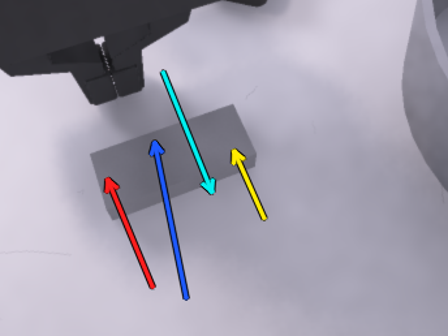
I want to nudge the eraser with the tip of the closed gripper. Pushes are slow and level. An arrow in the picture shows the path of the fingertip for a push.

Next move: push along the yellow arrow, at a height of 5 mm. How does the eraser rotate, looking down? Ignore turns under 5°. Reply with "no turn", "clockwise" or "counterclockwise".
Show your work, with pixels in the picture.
The push goes from (264, 218) to (234, 151).
In the picture, it goes mostly up.
The center of mass is at (174, 160).
The push's line passes right of the center of mass.
Pushing up, right of the center of mass, turns it counterclockwise.
Answer: counterclockwise
